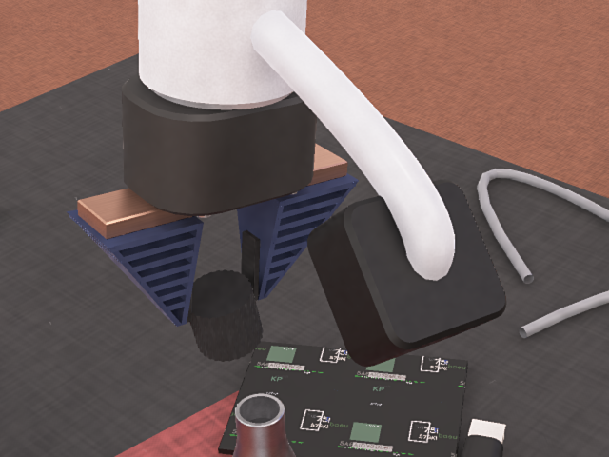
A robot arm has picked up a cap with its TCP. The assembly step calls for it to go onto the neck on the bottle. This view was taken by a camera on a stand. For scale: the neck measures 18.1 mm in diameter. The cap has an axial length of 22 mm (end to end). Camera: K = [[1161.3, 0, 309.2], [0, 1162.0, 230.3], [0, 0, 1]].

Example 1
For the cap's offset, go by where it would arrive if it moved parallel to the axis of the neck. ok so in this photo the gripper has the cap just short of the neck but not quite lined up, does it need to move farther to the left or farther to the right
farther to the right
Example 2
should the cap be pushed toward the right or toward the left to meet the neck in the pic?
toward the right
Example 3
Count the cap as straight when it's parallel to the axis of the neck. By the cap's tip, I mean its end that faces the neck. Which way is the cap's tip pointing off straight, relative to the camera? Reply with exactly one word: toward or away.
away
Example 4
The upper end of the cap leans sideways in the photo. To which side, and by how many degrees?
Left, 8°
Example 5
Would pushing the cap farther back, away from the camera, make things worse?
Yes
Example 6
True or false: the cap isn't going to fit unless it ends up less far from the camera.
True
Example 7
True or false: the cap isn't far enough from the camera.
False
